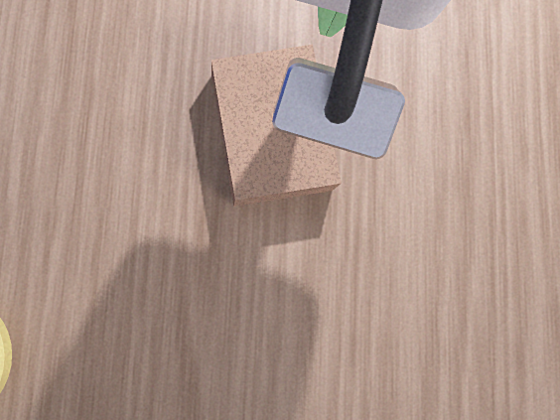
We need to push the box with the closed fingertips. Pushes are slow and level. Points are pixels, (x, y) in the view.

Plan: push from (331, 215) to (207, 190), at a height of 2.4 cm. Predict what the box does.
It slides, and turns clockwise by about 10° (seen from above).
